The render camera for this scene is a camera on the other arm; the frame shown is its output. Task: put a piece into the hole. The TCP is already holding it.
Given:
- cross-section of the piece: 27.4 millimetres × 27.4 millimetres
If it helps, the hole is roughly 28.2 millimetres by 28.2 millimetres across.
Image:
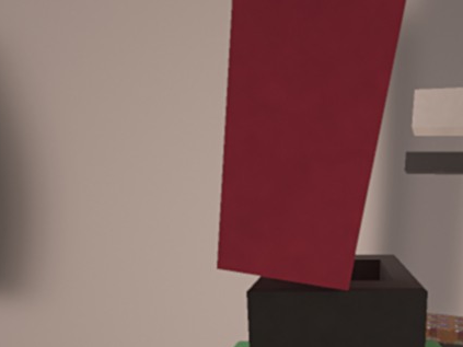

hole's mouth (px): [333, 268]
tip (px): [291, 257]
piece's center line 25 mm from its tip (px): [305, 149]
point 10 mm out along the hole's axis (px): [333, 231]
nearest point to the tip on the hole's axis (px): [333, 250]
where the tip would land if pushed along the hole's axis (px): [291, 276]

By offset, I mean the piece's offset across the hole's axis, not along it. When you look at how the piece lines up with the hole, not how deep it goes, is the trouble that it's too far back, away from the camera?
No

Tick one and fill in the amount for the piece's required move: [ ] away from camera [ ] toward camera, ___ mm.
Away from camera, 10 mm

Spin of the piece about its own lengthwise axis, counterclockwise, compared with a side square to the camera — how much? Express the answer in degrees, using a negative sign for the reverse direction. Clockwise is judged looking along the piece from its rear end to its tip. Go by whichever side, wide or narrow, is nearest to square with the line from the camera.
-5

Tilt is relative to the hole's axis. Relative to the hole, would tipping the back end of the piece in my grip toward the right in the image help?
No

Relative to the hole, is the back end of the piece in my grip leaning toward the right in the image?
Yes

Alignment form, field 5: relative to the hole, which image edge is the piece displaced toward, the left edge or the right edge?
Left edge

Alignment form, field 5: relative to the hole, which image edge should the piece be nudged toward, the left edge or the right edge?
Right edge

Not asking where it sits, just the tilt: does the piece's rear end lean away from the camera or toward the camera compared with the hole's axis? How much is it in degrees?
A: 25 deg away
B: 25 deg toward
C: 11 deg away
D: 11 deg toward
D

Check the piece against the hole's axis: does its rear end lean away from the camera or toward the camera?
toward
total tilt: 14 deg
